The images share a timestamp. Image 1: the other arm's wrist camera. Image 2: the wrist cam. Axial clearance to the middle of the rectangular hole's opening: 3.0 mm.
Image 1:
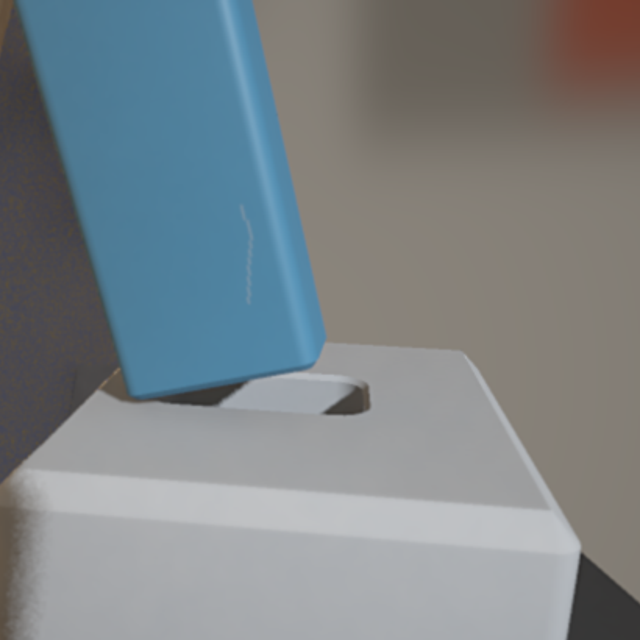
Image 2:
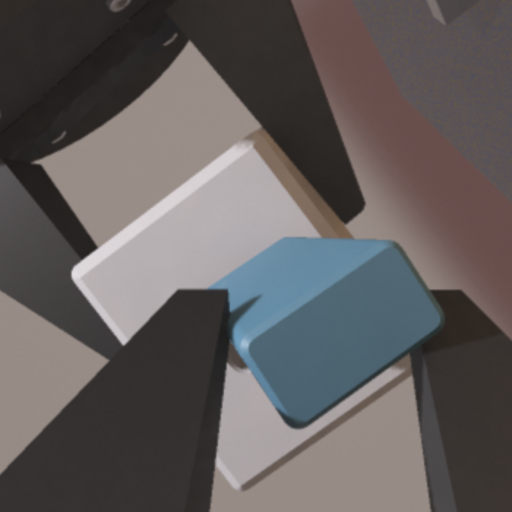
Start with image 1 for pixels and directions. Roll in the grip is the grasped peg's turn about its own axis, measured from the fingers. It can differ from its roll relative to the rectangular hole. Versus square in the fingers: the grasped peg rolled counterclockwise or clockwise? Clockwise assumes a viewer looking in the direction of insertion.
counterclockwise
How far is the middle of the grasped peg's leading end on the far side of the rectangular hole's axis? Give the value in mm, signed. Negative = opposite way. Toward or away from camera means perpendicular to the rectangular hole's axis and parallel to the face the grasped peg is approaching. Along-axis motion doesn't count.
-4.6
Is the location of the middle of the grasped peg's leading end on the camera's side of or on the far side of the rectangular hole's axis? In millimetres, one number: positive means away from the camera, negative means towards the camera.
-4.6
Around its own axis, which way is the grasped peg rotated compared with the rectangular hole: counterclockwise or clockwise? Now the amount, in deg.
4° clockwise
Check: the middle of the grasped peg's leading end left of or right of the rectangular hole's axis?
left
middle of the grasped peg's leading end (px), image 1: [230, 371]
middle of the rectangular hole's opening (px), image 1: [260, 388]
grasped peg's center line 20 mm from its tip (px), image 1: [176, 158]
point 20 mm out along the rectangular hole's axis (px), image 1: [268, 185]
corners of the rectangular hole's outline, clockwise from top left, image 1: [171, 366], [362, 378], [365, 415], [144, 400]
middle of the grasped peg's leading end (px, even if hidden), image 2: [260, 288]
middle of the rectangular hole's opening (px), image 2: [267, 314]
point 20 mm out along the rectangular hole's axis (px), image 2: [259, 352]
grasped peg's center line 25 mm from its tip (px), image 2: [284, 300]
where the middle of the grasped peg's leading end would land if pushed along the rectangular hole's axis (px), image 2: [262, 283]
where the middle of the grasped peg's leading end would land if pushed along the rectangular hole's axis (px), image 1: [229, 401]
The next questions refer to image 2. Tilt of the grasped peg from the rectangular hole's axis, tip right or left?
left
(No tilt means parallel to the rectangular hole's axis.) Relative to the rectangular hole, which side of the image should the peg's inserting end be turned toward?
Right
